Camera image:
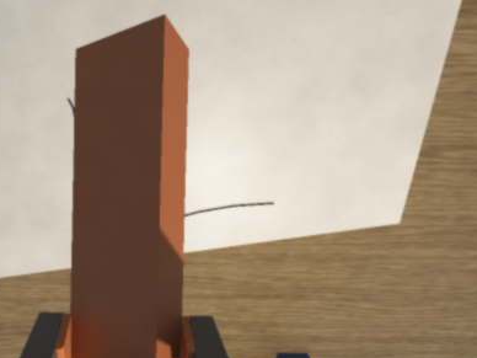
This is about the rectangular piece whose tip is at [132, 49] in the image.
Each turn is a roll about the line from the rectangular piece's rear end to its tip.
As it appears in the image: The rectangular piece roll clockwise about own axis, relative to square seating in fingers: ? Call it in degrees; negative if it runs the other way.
-31
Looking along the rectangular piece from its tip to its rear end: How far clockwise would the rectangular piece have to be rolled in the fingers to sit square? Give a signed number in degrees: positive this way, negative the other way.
-31
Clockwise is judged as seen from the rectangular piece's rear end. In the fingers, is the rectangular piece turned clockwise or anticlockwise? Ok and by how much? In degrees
31 degrees anticlockwise
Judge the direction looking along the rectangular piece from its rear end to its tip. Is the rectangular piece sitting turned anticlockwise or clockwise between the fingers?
anticlockwise
